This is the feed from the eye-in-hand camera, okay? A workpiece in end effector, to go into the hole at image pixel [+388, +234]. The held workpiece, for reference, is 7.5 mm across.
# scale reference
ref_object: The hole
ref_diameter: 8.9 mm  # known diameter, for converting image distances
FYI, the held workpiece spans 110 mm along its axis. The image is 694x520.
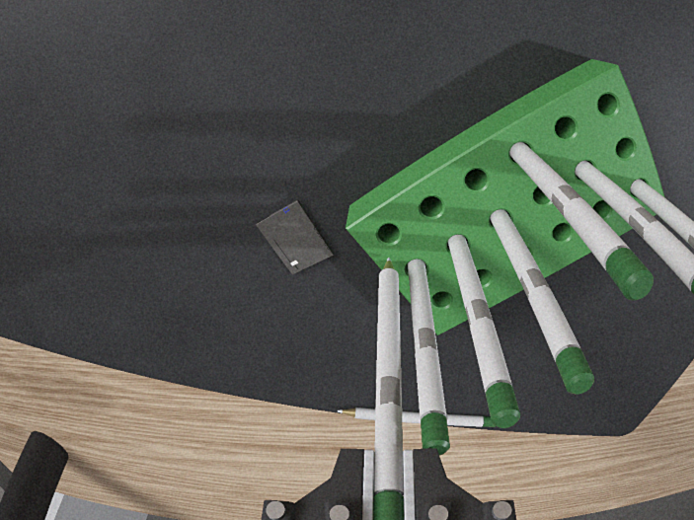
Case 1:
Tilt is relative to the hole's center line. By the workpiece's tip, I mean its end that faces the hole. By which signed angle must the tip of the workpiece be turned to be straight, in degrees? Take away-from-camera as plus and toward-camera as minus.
+4.8°
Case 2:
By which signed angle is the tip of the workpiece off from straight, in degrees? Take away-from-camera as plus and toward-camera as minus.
-4.8°
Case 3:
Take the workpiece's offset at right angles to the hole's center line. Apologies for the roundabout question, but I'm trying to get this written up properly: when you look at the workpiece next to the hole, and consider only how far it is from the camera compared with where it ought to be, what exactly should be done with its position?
Move it closer to the camera
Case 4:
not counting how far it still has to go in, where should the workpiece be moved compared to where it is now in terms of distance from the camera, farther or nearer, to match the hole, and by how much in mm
nearer, 10 mm
